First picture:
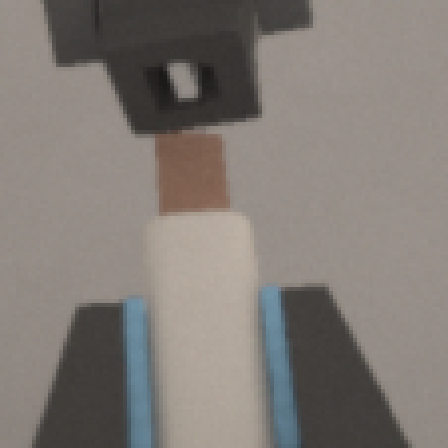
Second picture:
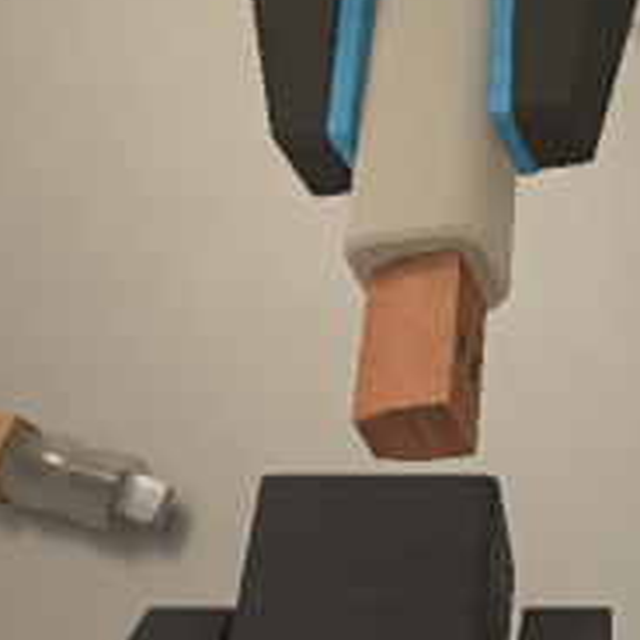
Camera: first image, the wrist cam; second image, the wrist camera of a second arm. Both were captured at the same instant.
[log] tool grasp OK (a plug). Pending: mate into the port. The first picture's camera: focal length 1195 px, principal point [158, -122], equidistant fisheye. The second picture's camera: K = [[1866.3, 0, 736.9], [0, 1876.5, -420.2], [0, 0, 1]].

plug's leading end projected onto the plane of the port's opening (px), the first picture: [187, 100]
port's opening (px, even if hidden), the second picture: [392, 528]
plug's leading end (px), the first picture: [189, 151]
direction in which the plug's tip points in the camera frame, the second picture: [0.04, 0.65, -0.76]
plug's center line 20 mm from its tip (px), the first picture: [202, 307]
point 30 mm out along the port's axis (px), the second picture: [445, 136]
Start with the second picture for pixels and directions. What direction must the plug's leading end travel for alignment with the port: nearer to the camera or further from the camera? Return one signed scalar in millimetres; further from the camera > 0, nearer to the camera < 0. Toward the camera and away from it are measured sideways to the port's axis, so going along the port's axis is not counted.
-2.5
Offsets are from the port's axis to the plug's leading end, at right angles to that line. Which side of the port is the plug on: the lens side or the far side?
the far side
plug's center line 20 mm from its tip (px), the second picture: [436, 185]
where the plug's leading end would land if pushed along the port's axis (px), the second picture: [398, 545]
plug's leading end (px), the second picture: [412, 437]
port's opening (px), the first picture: [183, 86]
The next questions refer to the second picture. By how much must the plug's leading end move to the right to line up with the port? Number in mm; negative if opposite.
-0.5
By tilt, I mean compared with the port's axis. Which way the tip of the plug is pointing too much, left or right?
It points too much to the right.
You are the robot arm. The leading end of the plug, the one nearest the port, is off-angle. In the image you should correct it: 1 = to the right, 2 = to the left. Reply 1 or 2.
2
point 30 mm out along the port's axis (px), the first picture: [191, 320]
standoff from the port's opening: 7.3 mm
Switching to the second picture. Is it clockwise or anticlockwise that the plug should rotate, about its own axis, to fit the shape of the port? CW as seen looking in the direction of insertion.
anticlockwise
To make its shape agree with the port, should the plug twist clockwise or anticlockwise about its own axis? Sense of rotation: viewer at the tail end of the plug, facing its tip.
anticlockwise
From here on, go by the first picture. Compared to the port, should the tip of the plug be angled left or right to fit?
Right.
